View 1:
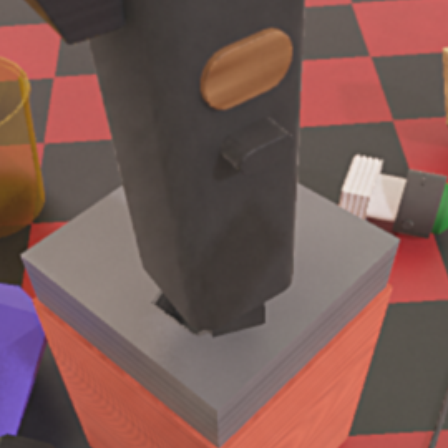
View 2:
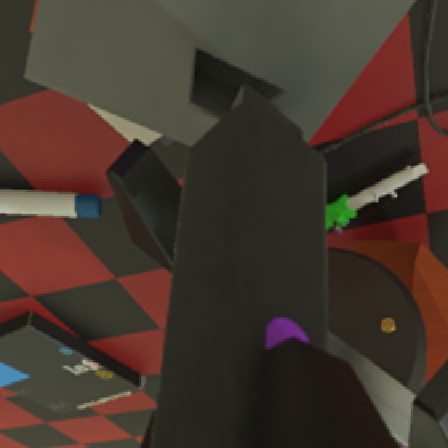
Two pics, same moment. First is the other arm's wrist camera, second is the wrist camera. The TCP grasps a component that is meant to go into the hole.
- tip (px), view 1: (219, 309)
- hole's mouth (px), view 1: (194, 300)
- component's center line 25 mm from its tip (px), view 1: (210, 216)
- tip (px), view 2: (258, 120)
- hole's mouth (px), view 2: (228, 94)
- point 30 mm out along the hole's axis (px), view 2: (224, 201)
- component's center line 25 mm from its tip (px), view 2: (253, 210)
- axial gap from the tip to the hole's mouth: 0.0032 m
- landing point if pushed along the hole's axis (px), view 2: (258, 109)
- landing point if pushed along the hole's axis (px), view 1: (220, 319)
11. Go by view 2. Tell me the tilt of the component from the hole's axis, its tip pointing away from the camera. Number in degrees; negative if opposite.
-1.2
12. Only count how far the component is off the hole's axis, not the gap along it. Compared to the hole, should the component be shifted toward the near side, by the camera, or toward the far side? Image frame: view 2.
Toward the near side, 3.6 mm.
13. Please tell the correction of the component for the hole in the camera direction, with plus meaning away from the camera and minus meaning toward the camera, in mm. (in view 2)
-3.6 mm
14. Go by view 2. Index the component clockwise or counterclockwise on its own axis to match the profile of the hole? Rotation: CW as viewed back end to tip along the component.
counterclockwise
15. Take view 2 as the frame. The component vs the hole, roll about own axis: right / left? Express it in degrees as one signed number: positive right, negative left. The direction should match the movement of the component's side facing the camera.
14.0
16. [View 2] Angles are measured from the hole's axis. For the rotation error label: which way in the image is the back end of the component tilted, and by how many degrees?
Left, 2.3°
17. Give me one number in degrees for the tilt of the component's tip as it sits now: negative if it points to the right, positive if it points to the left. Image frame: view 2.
-2.3°
